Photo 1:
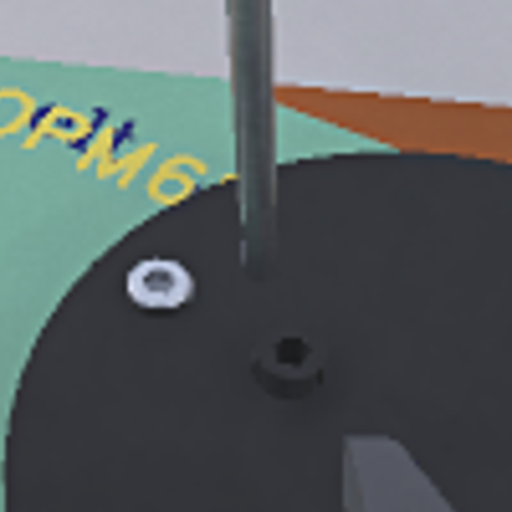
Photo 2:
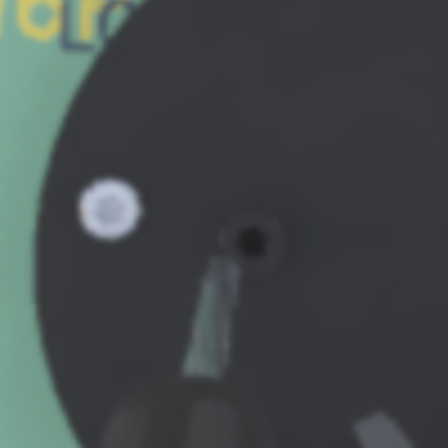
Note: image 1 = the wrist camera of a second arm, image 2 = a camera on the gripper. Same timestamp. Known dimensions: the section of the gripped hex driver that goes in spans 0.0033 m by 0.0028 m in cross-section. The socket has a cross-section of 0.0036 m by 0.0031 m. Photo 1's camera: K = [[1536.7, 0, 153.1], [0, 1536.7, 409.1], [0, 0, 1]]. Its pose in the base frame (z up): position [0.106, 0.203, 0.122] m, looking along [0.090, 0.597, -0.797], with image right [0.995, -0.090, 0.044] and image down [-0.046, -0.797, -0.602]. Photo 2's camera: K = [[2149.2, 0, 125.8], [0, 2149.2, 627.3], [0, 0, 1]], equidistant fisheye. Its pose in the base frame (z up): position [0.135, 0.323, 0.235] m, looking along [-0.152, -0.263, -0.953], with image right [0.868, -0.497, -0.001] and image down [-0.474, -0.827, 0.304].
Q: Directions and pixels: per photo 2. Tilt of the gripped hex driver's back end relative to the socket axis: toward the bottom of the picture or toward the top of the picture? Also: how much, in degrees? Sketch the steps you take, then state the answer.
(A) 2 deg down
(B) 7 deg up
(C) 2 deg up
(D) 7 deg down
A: Tip at (223, 269)
50 mm back along its center line: (192, 439)
If it were straight, that would be at (251, 361)
The difference has a component of 79.1 px toward the bottom of the picture
At about 12.73 px/mm, that's 79.1 / 12.73 = 6.2 mm
Its back end leans asin(6.2 / 50) = 7° that way, so its tip points toward the top of the picture
=> D
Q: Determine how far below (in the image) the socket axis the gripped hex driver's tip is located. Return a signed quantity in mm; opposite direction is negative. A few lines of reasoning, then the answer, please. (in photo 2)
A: Tip at (223, 269), socket at (253, 243)
Gap along the axis ≈ 10.4 mm
Pushed straight in, it lands at (218, 255)
Its miss has a component of 12.3 px toward the bottom of the picture
Scale that way ≈ 9.5 px/mm
Offset = 12.3 / 9.5 = 1.3 mm
=> 1.3
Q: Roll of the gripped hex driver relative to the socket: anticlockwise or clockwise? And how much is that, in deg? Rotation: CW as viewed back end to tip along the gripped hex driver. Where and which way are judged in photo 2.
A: Hard to tell from this view: probably between 36 deg clockwise and 2 deg clockwise. I'd look again from closer, or from another side.
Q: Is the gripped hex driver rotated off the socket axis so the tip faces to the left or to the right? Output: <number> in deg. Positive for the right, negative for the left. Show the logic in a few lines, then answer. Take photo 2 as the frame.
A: Tip at (223, 269)
50 mm back along its center line: (192, 439)
If it were straight, that would be at (251, 361)
The difference has a component of 57.9 px to the left
At about 13.0 px/mm, that's 57.9 / 13.0 = 4.5 mm
Its back end leans asin(4.5 / 50) = 5° that way, so its tip points to the right
=> 5
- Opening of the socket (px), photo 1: (291, 350)
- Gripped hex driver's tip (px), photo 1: (261, 271)
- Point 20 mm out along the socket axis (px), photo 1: (319, 196)
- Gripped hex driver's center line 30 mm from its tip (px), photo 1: (249, 10)
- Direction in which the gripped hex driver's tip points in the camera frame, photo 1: [0.09, 0.54, 0.84]
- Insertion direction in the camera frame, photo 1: [-0.04, 0.60, 0.80]
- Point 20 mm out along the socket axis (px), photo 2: (265, 270)
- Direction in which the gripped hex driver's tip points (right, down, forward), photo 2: [0.09, -0.42, 0.90]
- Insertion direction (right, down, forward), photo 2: [0.00, -0.30, 0.95]
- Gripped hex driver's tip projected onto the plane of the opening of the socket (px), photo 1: (250, 346)
